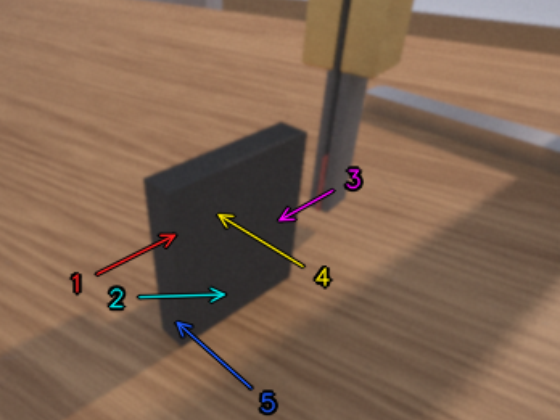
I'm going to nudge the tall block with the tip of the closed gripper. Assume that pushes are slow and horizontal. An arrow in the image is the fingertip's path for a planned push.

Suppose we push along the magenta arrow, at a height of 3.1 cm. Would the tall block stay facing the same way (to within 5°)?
Yes
